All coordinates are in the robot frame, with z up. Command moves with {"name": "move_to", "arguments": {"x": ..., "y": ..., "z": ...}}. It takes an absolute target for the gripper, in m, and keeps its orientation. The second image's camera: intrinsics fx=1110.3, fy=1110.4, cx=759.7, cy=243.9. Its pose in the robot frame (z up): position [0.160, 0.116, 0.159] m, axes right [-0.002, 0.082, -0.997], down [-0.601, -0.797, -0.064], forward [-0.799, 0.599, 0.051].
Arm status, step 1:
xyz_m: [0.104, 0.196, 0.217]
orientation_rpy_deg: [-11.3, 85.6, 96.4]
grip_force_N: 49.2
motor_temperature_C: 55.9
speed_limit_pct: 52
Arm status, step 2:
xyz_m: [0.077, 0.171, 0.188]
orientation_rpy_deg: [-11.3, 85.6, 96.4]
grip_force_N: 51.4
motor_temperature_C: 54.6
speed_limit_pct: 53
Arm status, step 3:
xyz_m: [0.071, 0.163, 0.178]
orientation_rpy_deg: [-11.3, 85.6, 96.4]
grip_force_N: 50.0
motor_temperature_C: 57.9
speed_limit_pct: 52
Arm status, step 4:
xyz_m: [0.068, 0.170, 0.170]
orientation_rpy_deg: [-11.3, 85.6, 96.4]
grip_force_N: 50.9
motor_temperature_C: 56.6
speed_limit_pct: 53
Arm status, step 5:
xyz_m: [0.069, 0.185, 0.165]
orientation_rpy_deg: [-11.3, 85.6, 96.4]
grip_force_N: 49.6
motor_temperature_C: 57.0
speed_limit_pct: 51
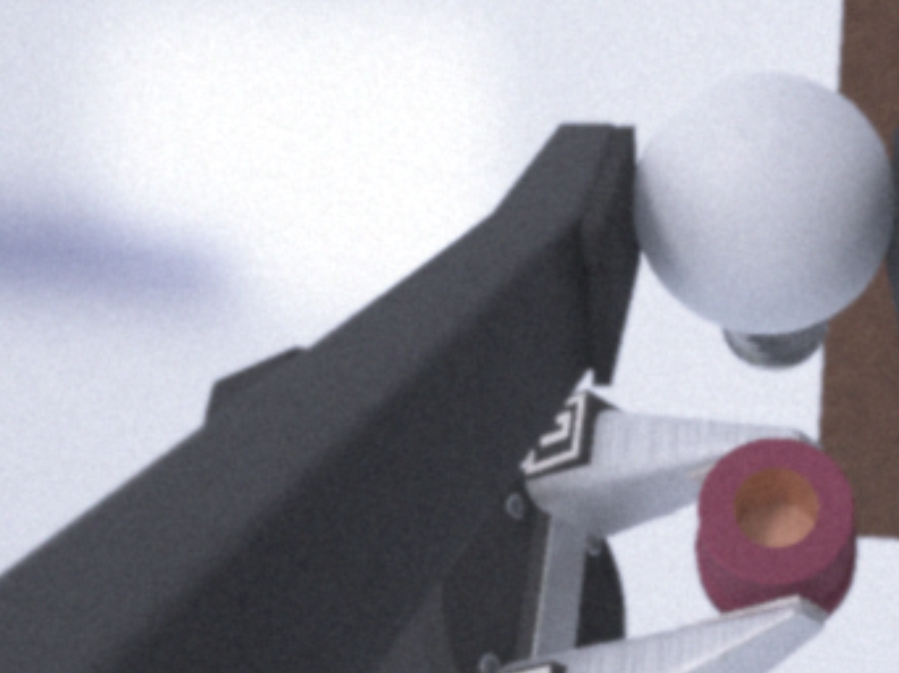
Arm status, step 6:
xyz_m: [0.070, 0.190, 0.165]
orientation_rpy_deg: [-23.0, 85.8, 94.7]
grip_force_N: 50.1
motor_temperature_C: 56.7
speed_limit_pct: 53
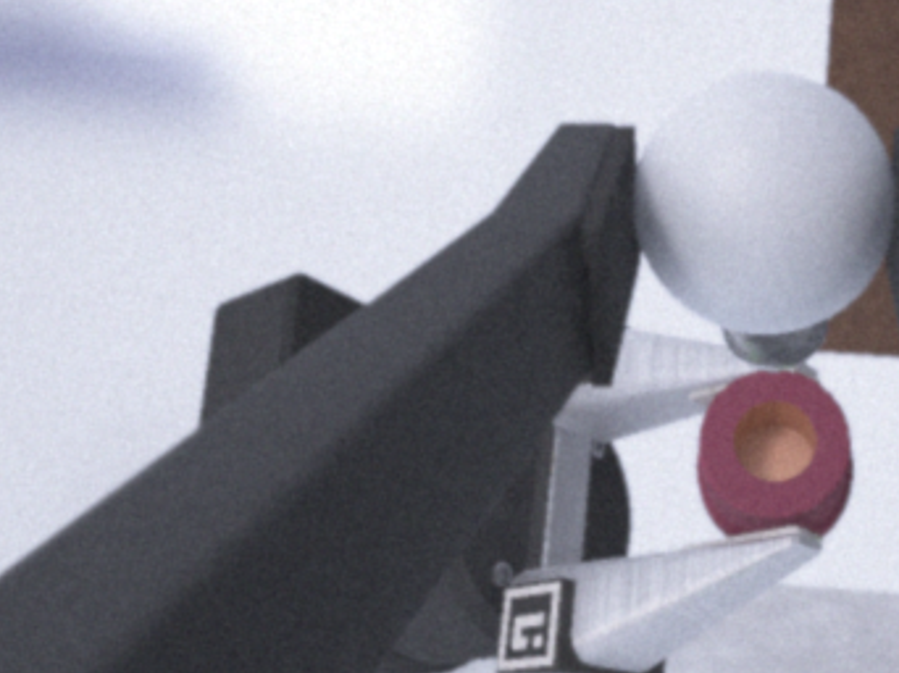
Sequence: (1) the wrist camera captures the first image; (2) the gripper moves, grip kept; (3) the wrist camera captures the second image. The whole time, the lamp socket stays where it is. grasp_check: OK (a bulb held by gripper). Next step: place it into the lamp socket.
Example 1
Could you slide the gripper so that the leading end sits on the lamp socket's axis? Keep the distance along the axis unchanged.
{"name": "move_to", "arguments": {"x": 0.071, "y": 0.197, "z": 0.166}}

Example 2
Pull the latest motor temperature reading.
56.7 C

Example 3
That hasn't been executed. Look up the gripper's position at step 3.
[0.071, 0.163, 0.178]

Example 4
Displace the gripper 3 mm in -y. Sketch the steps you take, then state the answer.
Now at [0.070, 0.190, 0.165]
Move by [0.000, -0.003, 0.000]
x: 0.070 + 0.000 = 0.070
y: 0.190 - 0.003 = 0.187
z: 0.165 + 0.000 = 0.165
=> {"name": "move_to", "arguments": {"x": 0.070, "y": 0.187, "z": 0.165}}
